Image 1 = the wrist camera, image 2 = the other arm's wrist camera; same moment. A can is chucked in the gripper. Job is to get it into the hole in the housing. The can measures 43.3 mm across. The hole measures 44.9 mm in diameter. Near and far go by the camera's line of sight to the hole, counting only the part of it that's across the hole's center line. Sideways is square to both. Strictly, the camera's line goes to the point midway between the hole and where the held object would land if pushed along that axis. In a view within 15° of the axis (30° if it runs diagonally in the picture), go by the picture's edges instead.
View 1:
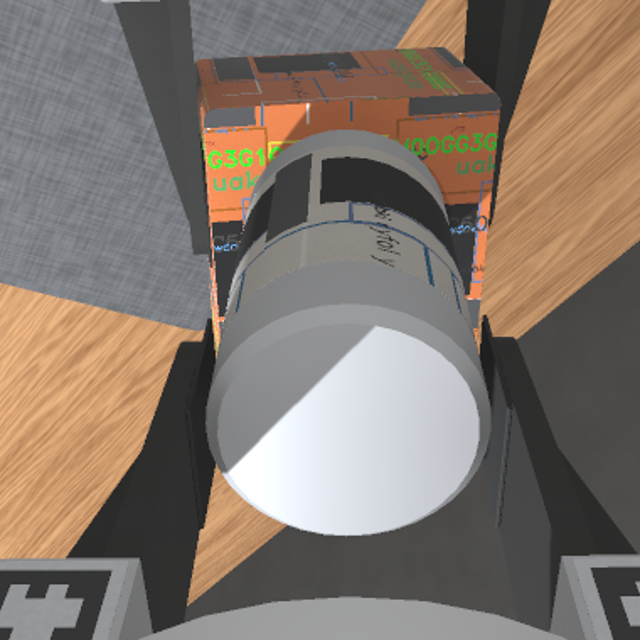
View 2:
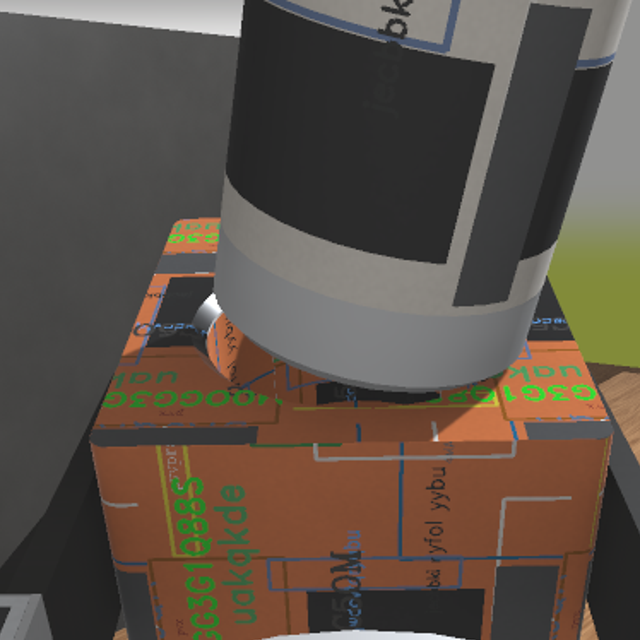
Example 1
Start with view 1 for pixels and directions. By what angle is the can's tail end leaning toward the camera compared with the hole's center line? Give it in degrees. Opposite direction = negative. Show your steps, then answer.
Leading end at [345, 224]
50 mm back along its center line: [347, 341]
If it were straight, that would be at [400, 339]
The difference has a component of 18.3 px toward the camera
At about 4.78 px/mm, that's 18.3 / 4.78 = 3.8 mm
Its tail end leans asin(3.8 / 50) = 4° that way, so its leading end points away from the camera
Answer: 4
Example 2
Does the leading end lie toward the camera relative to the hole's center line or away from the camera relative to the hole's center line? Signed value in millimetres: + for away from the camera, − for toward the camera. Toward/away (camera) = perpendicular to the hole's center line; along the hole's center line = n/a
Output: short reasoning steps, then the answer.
View 1: leading end at [345, 224], hole at [347, 243]
View 2: leading end at [368, 315], hole at [358, 319]
Let g be the gap along the axis, d the offset away from view 1's camera, and s the offset to the right in view 1
s ≈ 1.4 mm
In view 1 it looks -4.0 mm out along the axis: 0.46 g + 0.89 d - 0.01 s = -4.0
In view 2 it looks 0.5 mm out along the axis: 0.89 g + 0.41 d - 0.19 s = 0.5
Solving: g = 3.8 mm, d = -6.5 mm
Answer: -6.5
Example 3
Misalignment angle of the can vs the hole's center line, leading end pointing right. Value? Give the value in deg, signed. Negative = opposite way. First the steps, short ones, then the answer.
Leading end at [345, 224]
50 mm back along its center line: [347, 341]
If it were straight, that would be at [400, 339]
The difference has a component of 48.9 px left
At about 5.72 px/mm, that's 48.9 / 5.72 = 8.5 mm
Its tail end leans asin(8.5 / 50) = 10° that way, so its leading end points right
Answer: 10
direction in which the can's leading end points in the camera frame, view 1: [0.02, -0.57, 0.82]
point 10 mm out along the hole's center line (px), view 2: [358, 256]
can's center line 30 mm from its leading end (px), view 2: [413, 99]
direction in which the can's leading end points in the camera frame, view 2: [-0.18, 0.83, 0.53]
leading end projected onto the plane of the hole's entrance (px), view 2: [368, 340]
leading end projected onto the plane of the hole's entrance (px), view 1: [342, 217]
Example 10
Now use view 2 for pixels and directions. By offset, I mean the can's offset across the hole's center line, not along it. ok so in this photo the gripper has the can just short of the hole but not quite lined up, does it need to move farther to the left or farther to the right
farther to the left
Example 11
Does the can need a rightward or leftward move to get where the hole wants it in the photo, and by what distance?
Leftward, 1.4 mm
